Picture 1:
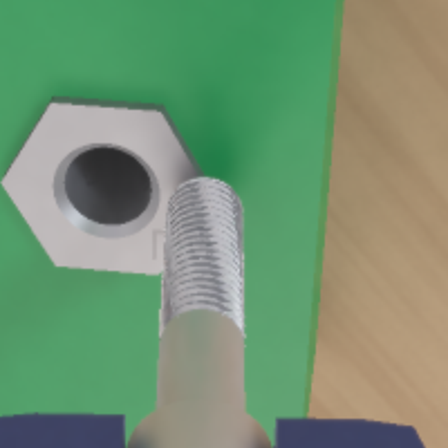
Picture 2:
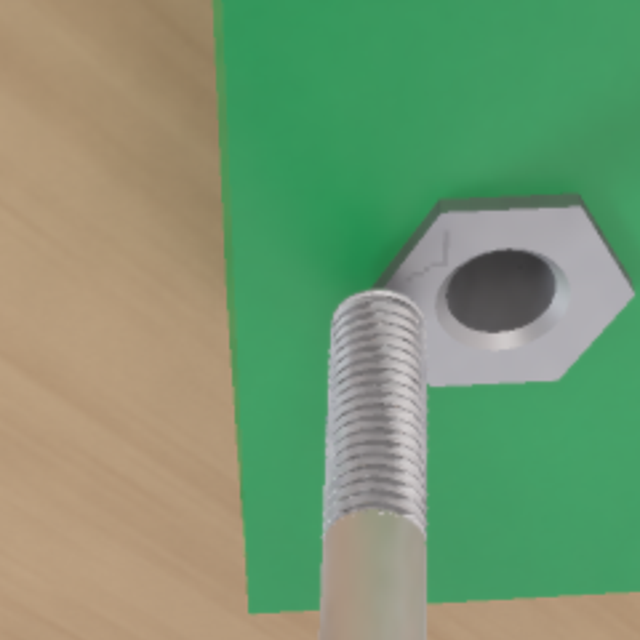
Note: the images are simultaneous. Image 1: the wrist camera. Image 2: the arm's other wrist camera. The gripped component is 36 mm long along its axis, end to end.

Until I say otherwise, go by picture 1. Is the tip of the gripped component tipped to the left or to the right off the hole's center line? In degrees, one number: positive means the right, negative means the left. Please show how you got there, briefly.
Tip at [204, 209]
20 mm back along its center line: [201, 361]
If it were straight, that would be at [170, 357]
The difference has a component of 31.3 px to the right
At about 14.76 px/mm, that's 31.3 / 14.76 = 2.1 mm
Its tail end leans asin(2.1 / 20) = 6° that way, so its tip points to the left
Answer: -6
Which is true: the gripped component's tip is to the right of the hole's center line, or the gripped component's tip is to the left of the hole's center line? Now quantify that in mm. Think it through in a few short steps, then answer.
Tip at [204, 209], hole at [106, 191]
Gap along the axis ≈ 1.4 mm
Pushed straight in, it lands at [206, 199]
Its miss has a component of 98.6 px to the right
Scale that way ≈ 12.89 px/mm
Offset = 98.6 / 12.89 = 7.6 mm
Answer: 7.6 mm right
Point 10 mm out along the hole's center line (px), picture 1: [84, 259]
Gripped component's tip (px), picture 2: [379, 322]
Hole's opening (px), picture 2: [502, 300]
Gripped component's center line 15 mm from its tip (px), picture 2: [375, 505]
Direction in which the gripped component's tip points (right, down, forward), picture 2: [0.02, -0.81, 0.59]
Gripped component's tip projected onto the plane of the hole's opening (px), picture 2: [376, 306]
